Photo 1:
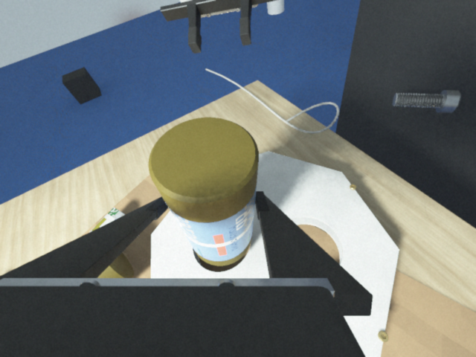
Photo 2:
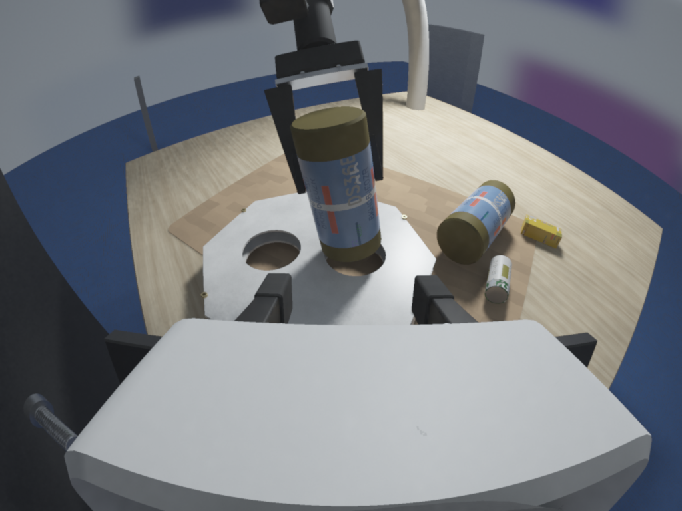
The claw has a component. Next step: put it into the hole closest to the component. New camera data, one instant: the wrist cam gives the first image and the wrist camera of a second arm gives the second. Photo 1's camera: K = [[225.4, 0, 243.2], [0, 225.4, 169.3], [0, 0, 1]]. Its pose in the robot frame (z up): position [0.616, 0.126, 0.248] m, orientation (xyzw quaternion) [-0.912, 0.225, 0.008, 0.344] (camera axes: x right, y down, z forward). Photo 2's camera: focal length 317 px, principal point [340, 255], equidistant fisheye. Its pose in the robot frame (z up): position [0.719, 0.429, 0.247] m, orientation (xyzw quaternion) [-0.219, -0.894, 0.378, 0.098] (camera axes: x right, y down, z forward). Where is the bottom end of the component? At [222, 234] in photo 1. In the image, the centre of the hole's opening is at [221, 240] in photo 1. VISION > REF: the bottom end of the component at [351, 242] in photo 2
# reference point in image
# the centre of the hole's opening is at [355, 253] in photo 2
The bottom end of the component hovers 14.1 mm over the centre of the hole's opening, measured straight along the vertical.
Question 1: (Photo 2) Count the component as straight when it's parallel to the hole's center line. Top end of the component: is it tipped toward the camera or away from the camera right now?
away

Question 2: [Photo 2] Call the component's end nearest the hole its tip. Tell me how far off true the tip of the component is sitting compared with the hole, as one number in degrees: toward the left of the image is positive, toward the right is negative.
-10.1°

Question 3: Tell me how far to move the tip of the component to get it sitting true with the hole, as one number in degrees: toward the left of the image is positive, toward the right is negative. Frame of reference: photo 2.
10.1°

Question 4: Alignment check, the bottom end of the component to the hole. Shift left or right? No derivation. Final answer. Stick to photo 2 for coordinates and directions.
right

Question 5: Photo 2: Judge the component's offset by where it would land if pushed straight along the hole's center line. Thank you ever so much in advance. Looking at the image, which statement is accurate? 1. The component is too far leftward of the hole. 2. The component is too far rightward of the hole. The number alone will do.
1
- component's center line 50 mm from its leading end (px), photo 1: [217, 212]
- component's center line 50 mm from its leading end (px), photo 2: [343, 199]
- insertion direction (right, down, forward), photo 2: [-0.01, 0.72, 0.70]
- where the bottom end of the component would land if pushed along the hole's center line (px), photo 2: [350, 253]
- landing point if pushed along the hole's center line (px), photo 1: [225, 240]
